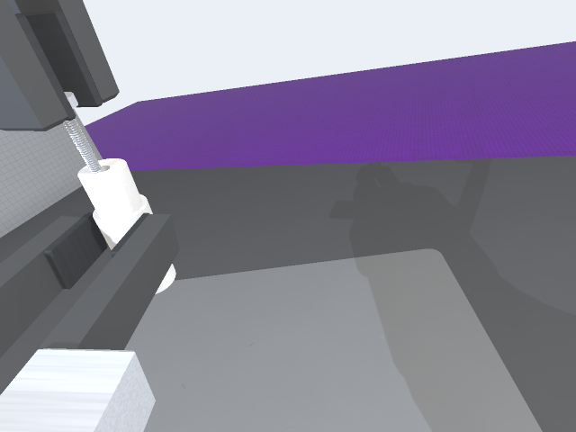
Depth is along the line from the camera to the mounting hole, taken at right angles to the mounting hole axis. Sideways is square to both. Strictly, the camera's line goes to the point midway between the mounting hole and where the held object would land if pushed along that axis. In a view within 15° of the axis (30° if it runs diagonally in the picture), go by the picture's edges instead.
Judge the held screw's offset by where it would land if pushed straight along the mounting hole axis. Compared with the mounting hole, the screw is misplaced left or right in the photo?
Left
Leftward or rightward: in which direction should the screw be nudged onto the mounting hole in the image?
Rightward
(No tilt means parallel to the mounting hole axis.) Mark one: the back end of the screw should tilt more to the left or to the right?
right
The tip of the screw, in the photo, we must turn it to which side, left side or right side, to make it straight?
left
